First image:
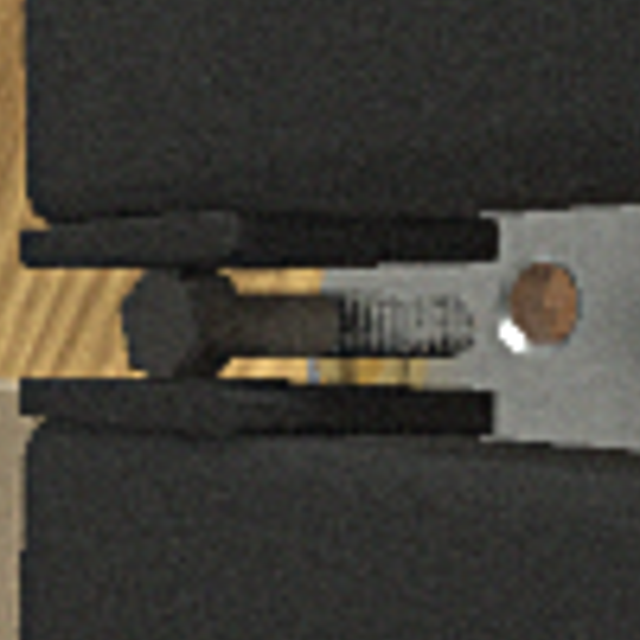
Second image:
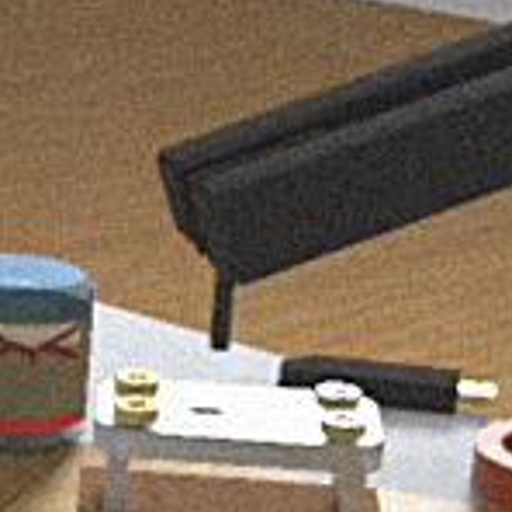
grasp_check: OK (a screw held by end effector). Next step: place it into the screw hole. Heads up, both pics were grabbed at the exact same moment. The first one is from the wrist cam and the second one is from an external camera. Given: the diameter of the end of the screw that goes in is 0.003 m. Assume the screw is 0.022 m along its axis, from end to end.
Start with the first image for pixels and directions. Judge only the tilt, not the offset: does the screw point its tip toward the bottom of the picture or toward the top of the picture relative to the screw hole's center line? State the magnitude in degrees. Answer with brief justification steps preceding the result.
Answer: Tip at (453, 325)
20 mm back along its center line: (189, 323)
If it were straight, that would be at (189, 323)
The difference has a component of 0.0 px toward the bottom of the picture
At about 23.88 px/mm, that's 0.0 / 23.88 = 0.0 mm
Its tail end leans asin(0.0 / 20) = 0° that way
=> 0°

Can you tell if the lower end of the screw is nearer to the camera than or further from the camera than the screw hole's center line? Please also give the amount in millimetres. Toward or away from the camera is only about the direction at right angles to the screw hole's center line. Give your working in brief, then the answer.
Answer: The first image: tip at (453, 325), screw hole at (537, 305)
The second image: tip at (219, 348), screw hole at (206, 410)
Let g be the gap along the axis, d the offset away from the first image's camera, and s the offset downward in the first image
s ≈ 1.1 mm
In the first image it looks 4.2 mm out along the axis: 0.55 g + 0.84 d - 0.01 s = 4.2
In the second image it looks 8.3 mm out along the axis: 0.96 g - 0.08 d - 0.28 s = 8.3
Solving: g = 8.9 mm, d = -0.8 mm
=> 0.8 mm nearer

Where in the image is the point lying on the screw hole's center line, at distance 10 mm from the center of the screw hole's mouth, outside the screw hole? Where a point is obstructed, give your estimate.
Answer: (428, 302)

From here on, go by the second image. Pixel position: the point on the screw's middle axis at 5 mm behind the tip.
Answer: (222, 312)

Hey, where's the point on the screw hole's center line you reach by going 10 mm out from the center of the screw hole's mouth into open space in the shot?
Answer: (212, 338)

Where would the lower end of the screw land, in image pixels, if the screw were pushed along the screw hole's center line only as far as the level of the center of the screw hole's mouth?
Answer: (213, 413)

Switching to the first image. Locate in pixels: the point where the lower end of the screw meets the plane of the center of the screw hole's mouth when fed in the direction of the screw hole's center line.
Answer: (549, 326)

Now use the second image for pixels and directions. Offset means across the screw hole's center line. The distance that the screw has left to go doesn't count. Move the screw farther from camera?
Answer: Yes
